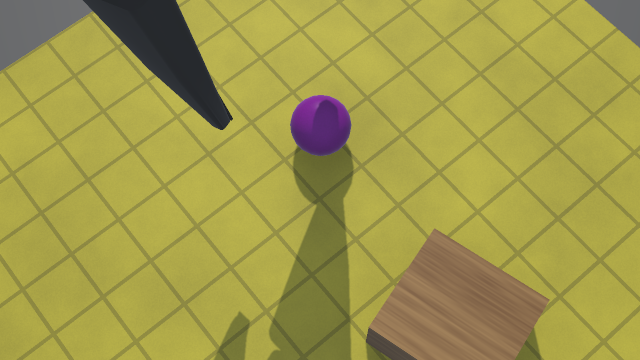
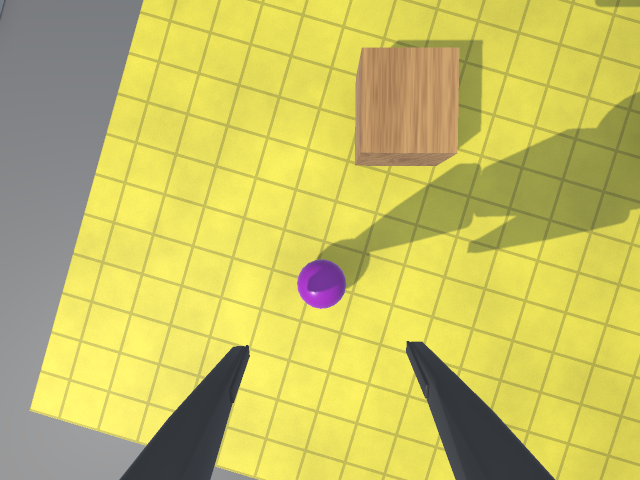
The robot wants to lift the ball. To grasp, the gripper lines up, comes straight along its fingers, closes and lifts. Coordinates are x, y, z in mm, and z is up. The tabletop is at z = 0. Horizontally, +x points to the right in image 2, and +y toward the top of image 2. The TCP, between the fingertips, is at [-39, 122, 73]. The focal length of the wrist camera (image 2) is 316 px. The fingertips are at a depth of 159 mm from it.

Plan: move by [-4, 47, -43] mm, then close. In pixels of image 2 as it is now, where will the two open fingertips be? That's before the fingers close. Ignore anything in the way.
[258, 252] and [382, 248]

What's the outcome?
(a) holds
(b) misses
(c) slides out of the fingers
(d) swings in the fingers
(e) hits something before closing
b
